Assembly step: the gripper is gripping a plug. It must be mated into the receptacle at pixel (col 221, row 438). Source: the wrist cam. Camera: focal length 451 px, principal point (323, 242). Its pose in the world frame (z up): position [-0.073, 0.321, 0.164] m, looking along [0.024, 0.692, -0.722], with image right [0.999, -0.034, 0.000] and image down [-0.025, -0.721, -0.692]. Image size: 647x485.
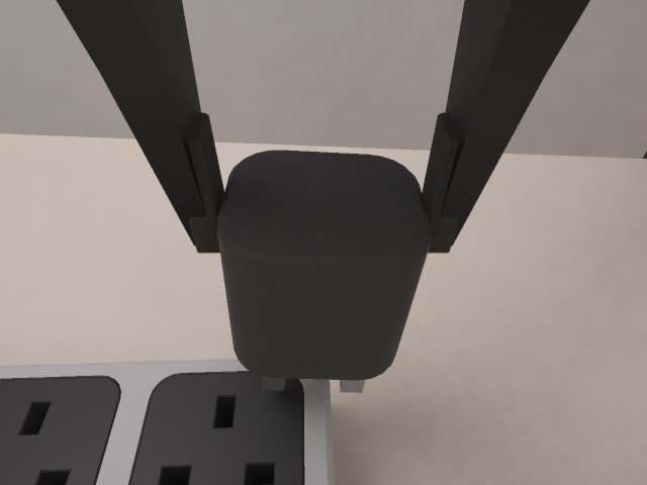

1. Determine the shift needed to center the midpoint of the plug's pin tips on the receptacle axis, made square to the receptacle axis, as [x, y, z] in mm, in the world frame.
[-25.5, -21.4, 0.0]
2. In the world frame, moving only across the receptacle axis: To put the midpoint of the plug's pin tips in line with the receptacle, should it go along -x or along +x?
-x
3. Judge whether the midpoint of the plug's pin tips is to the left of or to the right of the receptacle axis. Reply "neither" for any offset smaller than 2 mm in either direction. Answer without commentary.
Right
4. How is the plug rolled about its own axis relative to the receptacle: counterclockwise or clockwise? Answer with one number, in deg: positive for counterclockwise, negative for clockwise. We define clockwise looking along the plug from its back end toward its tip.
-2.0
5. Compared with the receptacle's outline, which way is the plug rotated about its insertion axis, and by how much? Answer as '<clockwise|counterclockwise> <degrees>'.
clockwise 2.0
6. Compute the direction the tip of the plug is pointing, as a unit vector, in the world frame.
[-0.06, -0.04, -1.00]
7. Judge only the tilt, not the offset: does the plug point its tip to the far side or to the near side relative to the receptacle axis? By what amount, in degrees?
1.6° to the near side
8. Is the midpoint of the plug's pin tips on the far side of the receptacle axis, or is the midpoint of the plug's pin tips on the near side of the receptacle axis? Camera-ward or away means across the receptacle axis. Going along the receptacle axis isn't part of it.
Far side
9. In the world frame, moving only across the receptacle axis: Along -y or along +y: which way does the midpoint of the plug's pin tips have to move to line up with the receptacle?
-y
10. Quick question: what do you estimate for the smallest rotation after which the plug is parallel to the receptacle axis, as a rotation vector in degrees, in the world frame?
[2, -4, 0]
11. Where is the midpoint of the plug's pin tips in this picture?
(312, 356)
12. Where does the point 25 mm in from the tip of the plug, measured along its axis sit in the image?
(317, 304)
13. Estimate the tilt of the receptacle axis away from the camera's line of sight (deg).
23.3
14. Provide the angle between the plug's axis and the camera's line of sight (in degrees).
32.1
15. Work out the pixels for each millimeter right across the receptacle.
3.8
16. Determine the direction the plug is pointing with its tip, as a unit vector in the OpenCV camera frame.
[-0.06, 0.72, 0.69]
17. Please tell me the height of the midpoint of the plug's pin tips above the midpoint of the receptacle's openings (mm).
4.7
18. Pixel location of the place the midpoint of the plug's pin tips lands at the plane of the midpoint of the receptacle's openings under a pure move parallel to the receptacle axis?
(313, 364)
